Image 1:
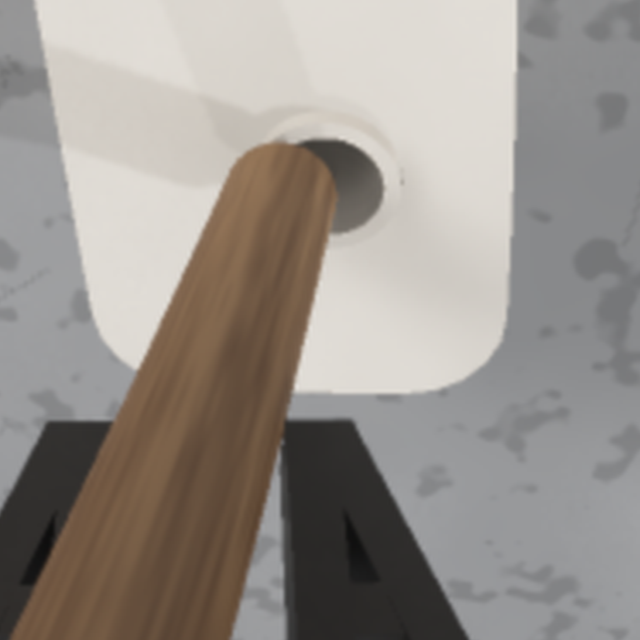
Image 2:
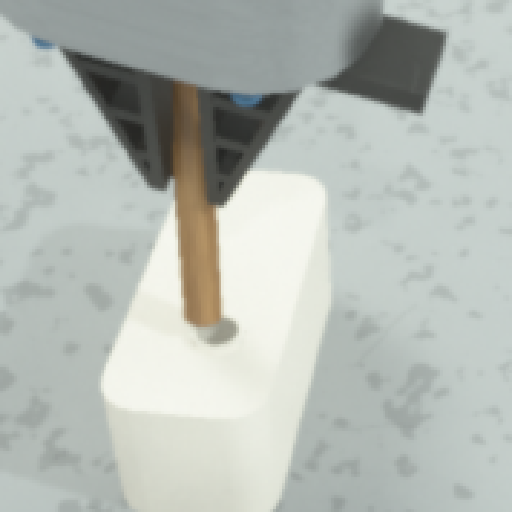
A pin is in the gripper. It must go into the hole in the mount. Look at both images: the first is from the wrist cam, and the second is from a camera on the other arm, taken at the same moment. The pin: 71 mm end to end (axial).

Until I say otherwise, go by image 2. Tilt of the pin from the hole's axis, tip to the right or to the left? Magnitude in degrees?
left, 3°

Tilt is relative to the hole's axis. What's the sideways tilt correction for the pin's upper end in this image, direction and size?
Left, 3°

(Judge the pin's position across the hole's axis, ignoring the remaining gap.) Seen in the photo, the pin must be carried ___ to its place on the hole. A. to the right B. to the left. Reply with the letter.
A

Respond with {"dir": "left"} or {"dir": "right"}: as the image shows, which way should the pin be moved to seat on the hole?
{"dir": "right"}

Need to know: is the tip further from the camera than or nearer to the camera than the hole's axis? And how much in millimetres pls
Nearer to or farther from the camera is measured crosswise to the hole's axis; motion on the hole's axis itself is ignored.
further, 2.0 mm

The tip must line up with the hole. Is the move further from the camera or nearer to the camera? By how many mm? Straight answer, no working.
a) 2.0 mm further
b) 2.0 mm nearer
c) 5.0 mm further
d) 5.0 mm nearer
b

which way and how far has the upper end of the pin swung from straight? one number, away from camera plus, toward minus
+12°
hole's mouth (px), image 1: (325,187)
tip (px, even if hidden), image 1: (281,192)
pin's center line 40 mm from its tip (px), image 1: (171,509)
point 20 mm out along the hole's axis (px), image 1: (302,362)
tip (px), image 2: (203,317)
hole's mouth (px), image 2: (217,330)
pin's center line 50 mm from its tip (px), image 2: (189,99)
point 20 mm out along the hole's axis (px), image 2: (208,260)
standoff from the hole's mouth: 2.3 mm
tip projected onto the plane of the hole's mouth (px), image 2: (204,325)
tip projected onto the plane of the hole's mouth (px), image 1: (284,175)

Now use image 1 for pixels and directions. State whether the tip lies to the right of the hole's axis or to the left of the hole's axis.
left

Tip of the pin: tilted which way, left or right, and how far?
3° to the right

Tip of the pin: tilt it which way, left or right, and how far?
3° to the left
